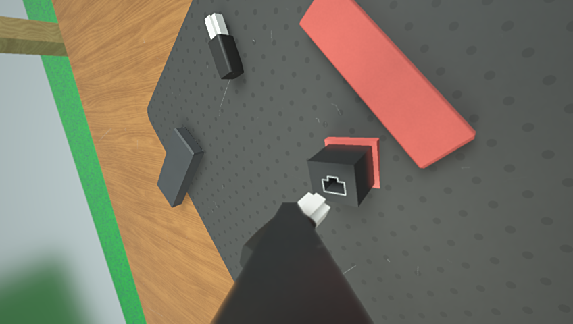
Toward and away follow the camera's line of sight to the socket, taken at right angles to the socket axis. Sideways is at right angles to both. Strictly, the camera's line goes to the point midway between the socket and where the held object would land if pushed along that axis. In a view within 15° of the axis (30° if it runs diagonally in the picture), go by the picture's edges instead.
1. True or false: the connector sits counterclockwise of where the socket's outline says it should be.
False.

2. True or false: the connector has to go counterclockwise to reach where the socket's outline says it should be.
True.

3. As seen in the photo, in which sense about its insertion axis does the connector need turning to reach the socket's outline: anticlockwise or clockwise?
anticlockwise

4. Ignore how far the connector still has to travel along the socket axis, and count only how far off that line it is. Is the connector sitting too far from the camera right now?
No

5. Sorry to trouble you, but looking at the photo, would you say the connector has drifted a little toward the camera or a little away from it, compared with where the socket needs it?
toward
